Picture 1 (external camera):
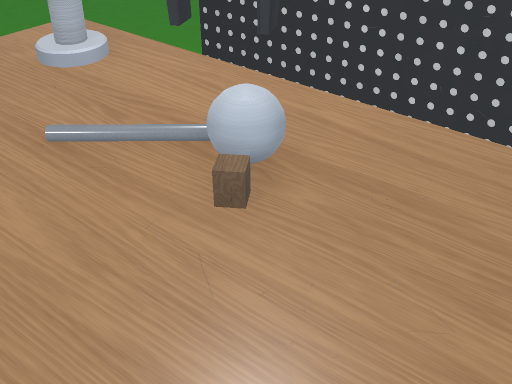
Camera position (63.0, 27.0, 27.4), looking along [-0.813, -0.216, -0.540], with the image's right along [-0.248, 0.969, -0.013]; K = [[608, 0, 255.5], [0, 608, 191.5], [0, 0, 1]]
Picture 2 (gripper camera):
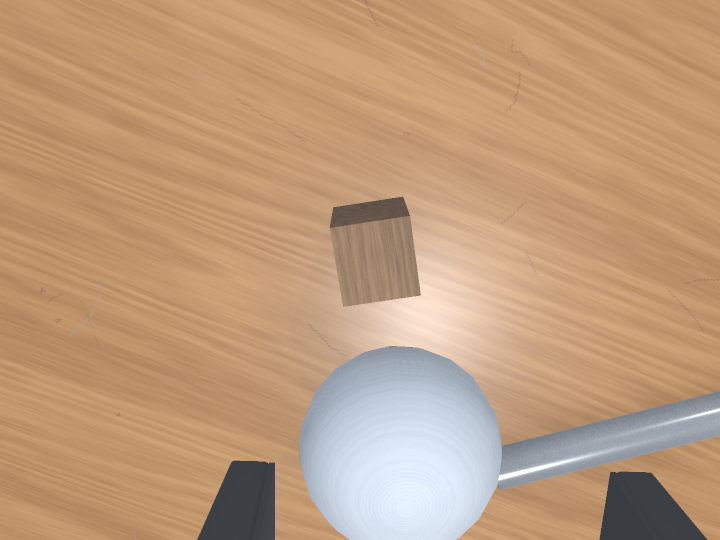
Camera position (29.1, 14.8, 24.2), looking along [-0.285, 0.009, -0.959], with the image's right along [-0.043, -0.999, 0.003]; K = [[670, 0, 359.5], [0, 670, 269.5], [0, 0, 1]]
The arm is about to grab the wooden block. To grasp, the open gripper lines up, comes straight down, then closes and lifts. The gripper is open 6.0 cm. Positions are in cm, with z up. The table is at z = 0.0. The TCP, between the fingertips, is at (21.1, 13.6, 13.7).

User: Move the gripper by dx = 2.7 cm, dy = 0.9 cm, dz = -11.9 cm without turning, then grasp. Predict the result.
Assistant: It's held firmly, and lifts cleanly.

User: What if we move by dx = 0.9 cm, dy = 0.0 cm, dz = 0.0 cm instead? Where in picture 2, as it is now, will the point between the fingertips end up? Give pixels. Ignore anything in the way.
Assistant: (438, 475)

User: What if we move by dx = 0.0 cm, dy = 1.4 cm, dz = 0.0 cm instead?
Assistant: (361, 521)
